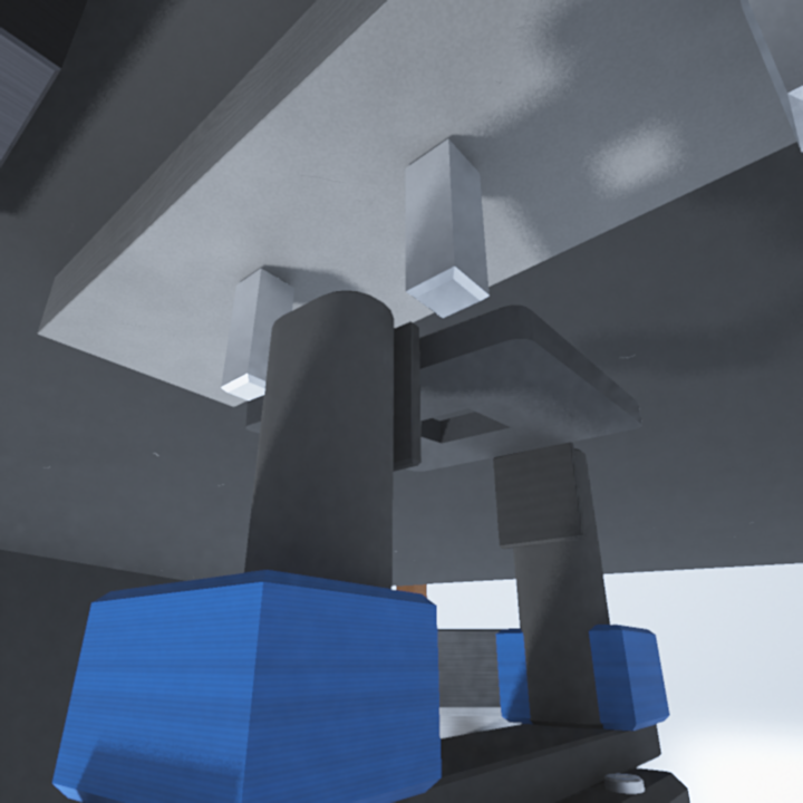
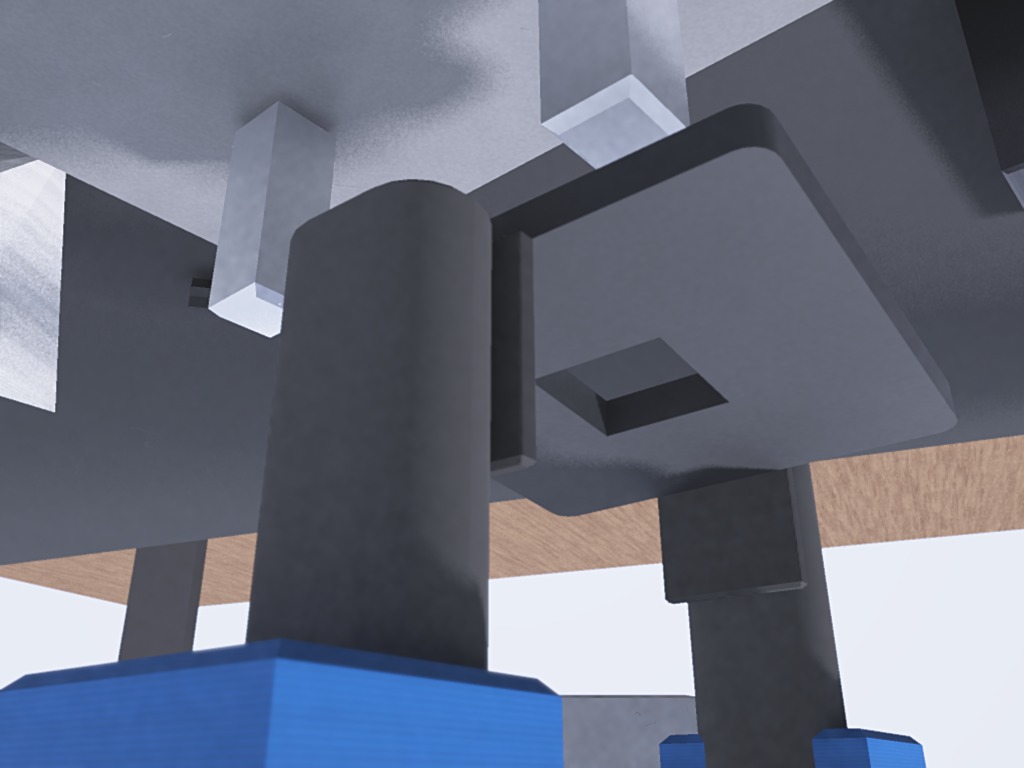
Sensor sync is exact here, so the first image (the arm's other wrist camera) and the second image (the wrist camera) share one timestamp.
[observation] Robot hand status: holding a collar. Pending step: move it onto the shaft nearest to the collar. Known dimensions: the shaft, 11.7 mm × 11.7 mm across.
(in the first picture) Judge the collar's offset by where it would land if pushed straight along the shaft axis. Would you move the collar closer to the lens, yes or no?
No
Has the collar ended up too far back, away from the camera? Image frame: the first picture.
No
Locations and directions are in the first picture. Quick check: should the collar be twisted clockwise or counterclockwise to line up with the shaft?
counterclockwise
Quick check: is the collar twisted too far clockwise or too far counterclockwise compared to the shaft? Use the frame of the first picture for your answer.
clockwise
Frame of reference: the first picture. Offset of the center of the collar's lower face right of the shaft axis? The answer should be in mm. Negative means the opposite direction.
-0.1
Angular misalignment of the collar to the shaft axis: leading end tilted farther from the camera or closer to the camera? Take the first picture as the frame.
Closer
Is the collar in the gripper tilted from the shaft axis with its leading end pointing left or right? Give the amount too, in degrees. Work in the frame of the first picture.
2° left
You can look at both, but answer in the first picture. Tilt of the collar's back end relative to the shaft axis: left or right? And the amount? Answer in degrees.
2° right
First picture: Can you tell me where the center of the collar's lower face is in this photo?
(451, 402)
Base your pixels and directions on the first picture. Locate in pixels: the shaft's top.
(447, 299)
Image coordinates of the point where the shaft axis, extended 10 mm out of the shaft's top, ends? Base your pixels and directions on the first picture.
(449, 343)
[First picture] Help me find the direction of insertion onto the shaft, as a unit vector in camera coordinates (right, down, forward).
[0.00, -0.91, 0.41]
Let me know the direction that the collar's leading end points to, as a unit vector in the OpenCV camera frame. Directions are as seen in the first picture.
[-0.04, -0.95, 0.31]
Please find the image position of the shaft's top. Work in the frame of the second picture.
(616, 138)
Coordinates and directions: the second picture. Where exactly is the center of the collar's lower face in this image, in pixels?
(629, 353)
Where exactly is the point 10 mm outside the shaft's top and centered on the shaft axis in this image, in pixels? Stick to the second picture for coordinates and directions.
(621, 215)
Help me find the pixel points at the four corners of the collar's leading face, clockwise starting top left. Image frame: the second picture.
(280, 314), (760, 89), (954, 390), (563, 488)
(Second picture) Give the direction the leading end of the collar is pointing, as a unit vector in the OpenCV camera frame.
[0.04, -0.86, 0.50]
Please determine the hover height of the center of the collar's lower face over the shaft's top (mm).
24.0
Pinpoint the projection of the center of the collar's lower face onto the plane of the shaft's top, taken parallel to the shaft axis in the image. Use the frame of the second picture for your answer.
(617, 160)
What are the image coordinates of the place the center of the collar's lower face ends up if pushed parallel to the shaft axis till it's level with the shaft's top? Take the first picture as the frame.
(446, 287)
